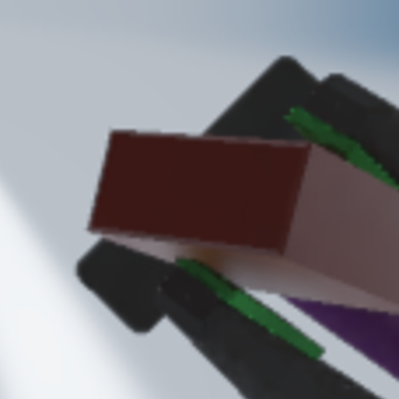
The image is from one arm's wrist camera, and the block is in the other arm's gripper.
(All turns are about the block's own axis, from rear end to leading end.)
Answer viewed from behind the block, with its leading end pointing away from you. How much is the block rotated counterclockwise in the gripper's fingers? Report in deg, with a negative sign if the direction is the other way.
-24.7
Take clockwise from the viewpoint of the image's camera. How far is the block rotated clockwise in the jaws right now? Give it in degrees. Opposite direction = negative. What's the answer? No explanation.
-24.7
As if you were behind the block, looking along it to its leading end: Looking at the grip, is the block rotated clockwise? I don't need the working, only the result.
yes
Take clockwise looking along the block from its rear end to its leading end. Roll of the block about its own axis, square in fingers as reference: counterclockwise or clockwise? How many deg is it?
clockwise, 24.7°
